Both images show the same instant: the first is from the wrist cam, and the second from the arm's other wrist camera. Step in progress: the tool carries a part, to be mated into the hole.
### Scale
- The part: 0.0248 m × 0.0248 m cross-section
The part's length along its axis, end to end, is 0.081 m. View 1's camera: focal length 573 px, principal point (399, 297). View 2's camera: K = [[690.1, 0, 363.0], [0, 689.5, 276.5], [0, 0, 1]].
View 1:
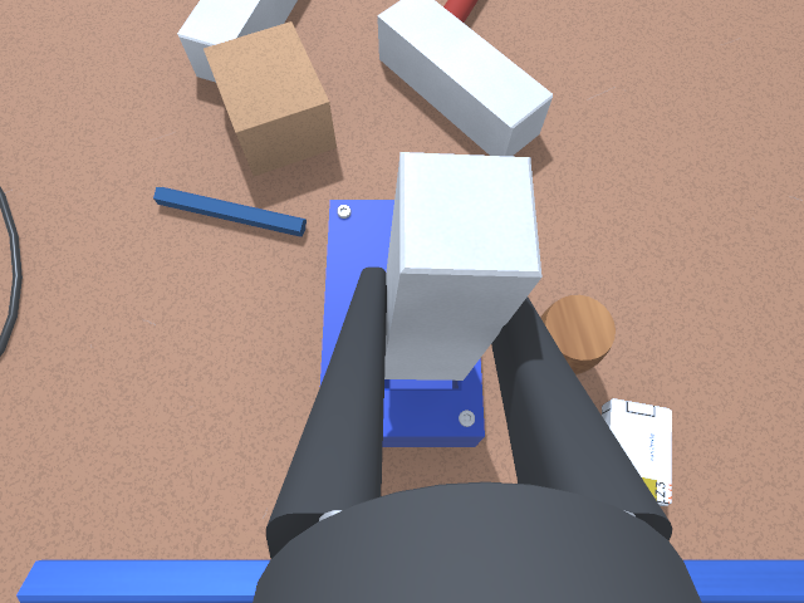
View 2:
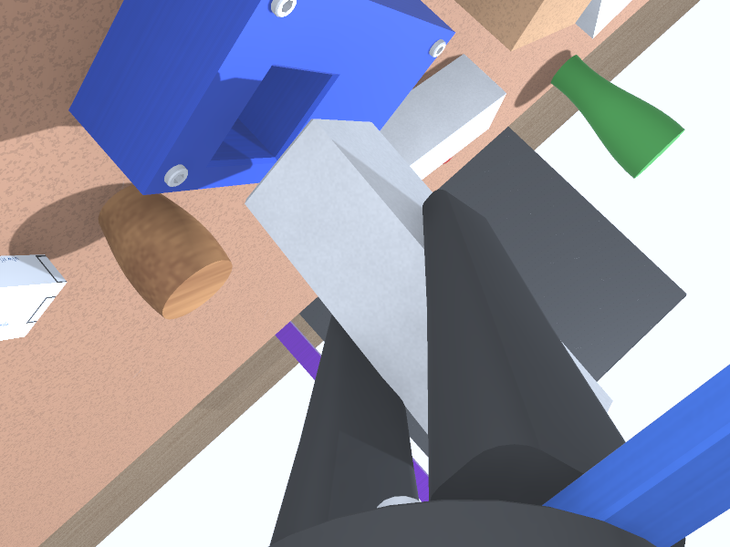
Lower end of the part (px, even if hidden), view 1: (421, 341)

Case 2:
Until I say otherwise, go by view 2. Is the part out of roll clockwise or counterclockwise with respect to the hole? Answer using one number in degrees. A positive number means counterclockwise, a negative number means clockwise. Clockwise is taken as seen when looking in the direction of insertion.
0
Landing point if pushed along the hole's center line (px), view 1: (420, 352)

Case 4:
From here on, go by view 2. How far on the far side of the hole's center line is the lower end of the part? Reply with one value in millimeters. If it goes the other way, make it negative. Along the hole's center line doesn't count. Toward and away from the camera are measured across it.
-1
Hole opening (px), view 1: (418, 349)
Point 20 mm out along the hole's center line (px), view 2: (334, 180)
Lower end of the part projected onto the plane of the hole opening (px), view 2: (271, 121)
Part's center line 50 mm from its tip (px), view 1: (444, 278)

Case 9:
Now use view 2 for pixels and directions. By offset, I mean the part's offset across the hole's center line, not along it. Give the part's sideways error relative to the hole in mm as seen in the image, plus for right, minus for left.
-1 mm

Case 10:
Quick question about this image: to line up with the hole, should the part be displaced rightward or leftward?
It should be displaced rightward.
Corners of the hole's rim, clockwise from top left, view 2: (272, 68), (335, 77), (277, 160), (211, 163)
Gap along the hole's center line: 13 mm

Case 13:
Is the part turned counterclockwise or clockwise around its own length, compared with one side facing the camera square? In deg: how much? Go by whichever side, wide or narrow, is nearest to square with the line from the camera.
Counterclockwise, 25 degrees
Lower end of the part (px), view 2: (308, 159)
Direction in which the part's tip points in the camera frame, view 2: [-0.62, -0.76, 0.19]

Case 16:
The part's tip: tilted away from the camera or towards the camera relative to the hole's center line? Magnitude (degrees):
Towards, 1 degree
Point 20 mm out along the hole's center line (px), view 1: (420, 330)
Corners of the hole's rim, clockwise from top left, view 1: (380, 313), (455, 313), (458, 387), (379, 387)
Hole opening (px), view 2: (275, 119)

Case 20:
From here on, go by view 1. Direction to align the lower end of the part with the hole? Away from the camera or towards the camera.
Away

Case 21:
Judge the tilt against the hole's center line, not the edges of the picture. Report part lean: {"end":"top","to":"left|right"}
{"end":"top","to":"right"}

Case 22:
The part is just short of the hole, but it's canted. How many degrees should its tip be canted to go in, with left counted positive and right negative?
-4°
